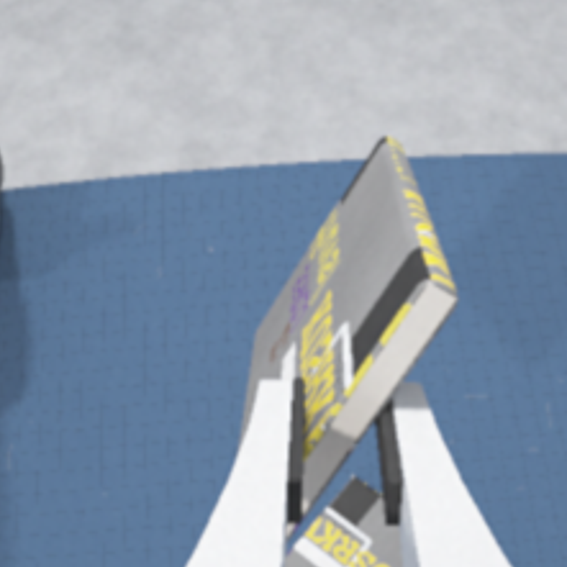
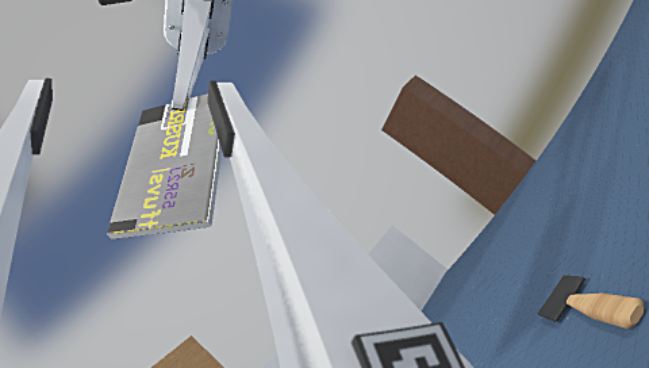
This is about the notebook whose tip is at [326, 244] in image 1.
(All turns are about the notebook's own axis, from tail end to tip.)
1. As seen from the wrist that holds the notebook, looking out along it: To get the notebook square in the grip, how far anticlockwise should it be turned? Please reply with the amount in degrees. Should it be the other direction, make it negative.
+30

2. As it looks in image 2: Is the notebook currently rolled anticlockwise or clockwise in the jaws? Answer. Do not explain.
Anticlockwise

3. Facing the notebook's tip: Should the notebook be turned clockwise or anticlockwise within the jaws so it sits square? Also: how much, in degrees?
Clockwise, 30°
